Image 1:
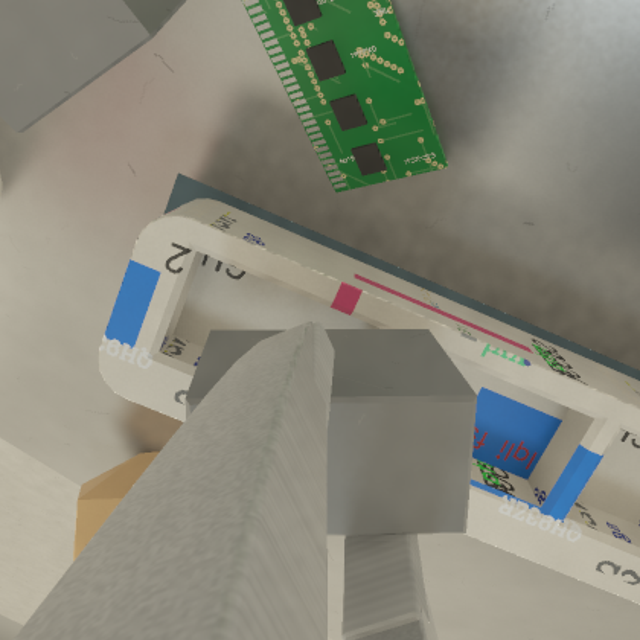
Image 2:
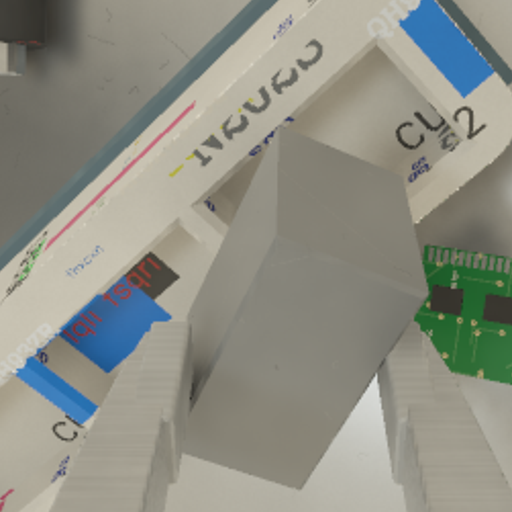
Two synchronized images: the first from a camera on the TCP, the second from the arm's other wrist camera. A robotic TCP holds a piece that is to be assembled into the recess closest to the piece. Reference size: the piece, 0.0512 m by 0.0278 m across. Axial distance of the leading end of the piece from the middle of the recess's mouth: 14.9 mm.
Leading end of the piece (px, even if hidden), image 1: x=319, y=383
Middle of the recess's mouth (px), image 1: x=270, y=344
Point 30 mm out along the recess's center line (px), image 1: x=255, y=388
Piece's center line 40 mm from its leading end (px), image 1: x=330, y=462
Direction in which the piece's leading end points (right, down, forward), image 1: [-0.05, -0.27, 0.96]
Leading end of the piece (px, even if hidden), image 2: x=289, y=247
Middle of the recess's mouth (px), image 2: x=331, y=175
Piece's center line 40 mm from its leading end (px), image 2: x=289, y=366
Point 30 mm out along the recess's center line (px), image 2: x=341, y=234
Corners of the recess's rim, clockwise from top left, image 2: x=201, y=206, x=377, y=46, x=465, y=143, x=291, y=288
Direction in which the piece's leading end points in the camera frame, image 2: [0.00, -0.54, 0.84]
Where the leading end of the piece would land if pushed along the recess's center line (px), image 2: x=288, y=217
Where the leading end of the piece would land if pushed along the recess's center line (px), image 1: x=321, y=362

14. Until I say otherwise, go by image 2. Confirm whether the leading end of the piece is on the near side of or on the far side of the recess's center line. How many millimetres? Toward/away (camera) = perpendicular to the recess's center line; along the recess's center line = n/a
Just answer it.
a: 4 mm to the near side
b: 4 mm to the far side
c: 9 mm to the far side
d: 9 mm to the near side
c

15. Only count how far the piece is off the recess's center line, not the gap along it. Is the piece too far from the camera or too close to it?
Too far from the camera, by 9 mm.

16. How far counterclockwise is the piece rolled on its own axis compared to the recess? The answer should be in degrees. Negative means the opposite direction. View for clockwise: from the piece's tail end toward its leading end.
22

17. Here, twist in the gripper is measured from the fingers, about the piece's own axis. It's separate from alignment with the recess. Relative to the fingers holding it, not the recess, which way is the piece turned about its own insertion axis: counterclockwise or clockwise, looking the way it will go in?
Clockwise

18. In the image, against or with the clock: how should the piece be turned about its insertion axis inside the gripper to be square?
against the clock

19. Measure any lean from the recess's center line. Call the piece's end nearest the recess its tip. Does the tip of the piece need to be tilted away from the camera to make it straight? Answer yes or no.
yes

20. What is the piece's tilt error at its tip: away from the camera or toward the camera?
The tip is off by 5° toward the camera.

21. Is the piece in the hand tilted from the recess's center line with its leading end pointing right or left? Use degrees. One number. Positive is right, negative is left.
2

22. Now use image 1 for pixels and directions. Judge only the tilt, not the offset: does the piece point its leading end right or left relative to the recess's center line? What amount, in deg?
Left, 5°
